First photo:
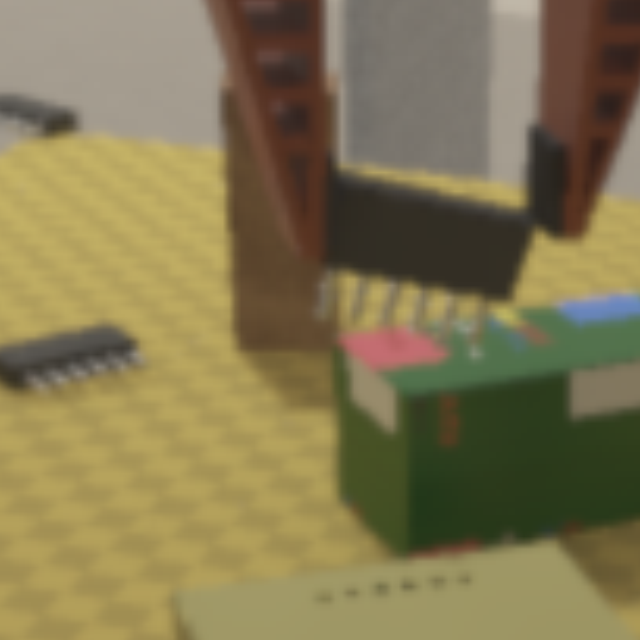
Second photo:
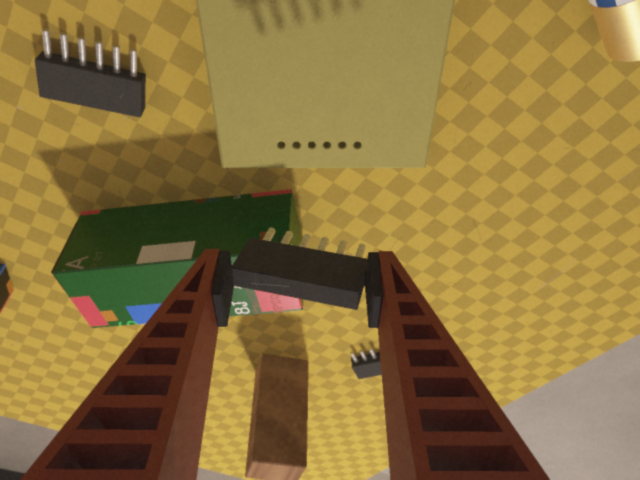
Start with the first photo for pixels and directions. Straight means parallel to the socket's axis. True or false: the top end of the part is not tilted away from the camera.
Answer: True
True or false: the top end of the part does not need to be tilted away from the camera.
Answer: False
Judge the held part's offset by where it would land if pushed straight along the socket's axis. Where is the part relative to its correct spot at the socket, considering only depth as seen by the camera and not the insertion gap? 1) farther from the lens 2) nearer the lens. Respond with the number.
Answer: 1
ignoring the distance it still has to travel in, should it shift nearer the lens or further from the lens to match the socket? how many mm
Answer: nearer the lens, 1 mm
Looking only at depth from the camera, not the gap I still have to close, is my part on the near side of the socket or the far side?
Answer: It's on the far side.
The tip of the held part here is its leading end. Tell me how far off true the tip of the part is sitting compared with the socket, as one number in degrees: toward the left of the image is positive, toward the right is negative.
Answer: 16°
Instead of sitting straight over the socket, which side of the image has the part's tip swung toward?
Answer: Left
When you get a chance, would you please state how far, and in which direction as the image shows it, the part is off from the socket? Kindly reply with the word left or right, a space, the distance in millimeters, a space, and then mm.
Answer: right 1 mm
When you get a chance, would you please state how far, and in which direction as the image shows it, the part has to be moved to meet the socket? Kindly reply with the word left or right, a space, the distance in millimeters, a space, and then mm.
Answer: left 1 mm
